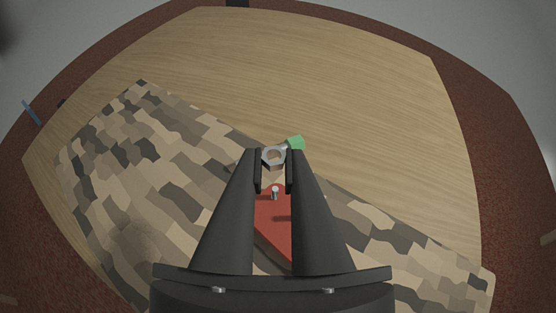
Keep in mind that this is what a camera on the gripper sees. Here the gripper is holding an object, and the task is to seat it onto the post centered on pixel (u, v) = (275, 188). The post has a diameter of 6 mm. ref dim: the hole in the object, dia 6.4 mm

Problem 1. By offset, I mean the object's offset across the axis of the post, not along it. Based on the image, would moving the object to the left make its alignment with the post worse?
Yes

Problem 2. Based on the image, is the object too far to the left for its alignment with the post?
Yes

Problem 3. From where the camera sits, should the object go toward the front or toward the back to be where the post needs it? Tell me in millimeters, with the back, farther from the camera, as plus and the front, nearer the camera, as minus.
+29.9 mm
